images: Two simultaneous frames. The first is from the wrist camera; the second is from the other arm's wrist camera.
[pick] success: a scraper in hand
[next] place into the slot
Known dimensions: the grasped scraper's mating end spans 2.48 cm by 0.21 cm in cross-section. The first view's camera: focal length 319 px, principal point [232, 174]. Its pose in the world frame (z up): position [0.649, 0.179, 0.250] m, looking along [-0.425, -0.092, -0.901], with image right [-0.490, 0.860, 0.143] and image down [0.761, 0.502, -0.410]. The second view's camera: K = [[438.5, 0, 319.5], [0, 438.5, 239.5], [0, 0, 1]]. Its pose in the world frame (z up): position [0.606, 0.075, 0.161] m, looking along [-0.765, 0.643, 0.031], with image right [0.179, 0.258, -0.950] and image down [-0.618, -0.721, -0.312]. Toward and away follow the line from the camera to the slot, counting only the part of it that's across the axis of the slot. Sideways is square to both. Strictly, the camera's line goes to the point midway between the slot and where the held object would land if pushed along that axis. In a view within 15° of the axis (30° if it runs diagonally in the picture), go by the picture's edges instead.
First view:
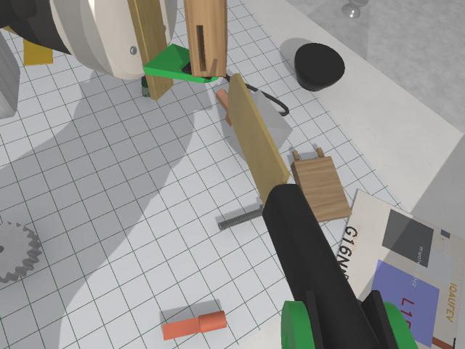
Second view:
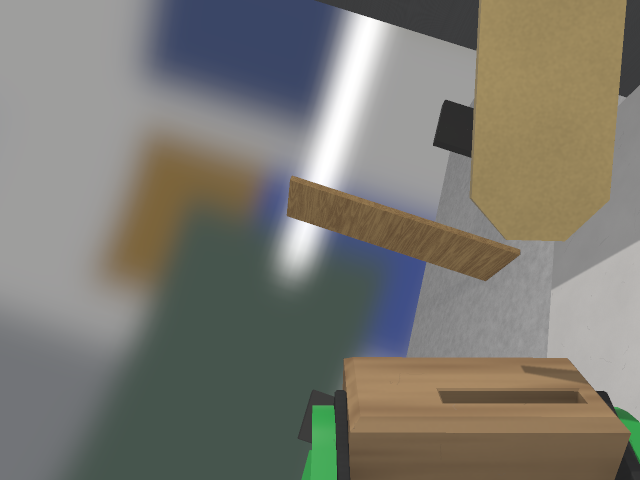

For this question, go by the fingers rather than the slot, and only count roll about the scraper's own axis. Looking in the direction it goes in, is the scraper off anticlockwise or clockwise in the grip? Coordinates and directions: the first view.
clockwise
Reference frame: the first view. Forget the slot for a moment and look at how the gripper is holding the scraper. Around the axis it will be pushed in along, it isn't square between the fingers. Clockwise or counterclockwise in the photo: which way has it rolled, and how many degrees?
clockwise, 7.1 degrees
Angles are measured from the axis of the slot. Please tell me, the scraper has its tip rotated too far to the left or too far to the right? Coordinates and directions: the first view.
Too far to the left.
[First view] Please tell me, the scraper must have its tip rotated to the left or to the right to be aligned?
To the right.
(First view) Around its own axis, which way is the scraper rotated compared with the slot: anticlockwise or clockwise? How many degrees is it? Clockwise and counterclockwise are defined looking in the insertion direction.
8.3° clockwise
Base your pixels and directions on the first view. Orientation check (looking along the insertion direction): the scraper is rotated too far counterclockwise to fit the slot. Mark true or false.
False
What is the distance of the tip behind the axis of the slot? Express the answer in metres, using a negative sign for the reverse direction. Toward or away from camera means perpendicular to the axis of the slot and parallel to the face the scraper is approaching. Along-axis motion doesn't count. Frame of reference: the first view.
0.0045
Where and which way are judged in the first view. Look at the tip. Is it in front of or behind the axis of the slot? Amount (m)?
0.0045 m behind
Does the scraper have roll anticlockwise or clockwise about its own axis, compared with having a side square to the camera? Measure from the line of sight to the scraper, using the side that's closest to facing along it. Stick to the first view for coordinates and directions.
Clockwise
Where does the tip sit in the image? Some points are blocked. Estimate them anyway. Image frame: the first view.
[229, 86]
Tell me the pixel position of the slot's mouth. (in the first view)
[201, 49]
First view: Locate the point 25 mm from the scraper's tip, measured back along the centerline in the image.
[243, 117]
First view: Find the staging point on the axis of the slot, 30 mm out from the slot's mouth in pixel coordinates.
[196, 81]
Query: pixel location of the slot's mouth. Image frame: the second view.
[512, 395]
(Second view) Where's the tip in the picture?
[534, 240]
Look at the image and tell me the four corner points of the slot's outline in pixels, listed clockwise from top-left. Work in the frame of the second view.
[438, 389], [578, 389], [588, 402], [443, 401]
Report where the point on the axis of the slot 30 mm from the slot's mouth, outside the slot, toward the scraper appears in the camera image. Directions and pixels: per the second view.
[546, 243]
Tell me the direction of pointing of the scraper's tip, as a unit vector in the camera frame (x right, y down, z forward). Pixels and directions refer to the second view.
[-0.01, 0.99, 0.11]
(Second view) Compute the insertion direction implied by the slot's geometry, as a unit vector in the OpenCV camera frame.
[-0.01, 0.93, 0.38]
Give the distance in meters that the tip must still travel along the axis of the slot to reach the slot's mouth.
0.0241 m
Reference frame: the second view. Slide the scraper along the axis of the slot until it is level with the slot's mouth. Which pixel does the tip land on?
[512, 344]
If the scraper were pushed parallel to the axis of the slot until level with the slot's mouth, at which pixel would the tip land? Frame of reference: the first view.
[230, 61]
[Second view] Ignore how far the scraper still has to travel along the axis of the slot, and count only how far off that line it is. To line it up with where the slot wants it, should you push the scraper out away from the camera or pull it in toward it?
Pull in
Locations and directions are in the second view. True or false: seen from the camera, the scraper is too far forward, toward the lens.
False
